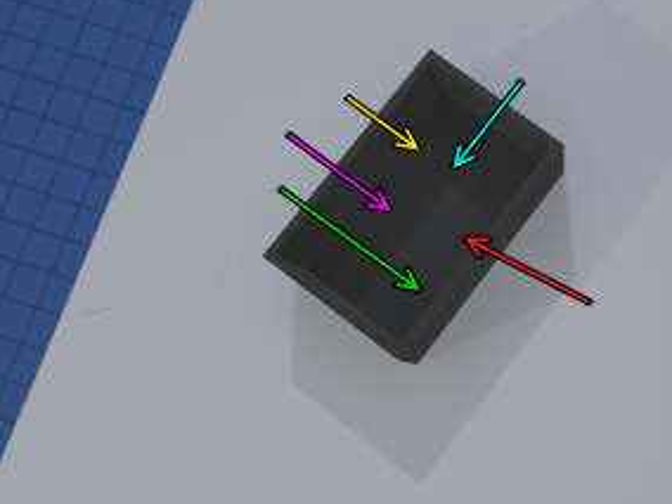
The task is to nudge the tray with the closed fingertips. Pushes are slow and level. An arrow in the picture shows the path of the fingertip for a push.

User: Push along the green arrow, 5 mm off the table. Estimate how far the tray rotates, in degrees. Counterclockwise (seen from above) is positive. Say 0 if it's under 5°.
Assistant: 50
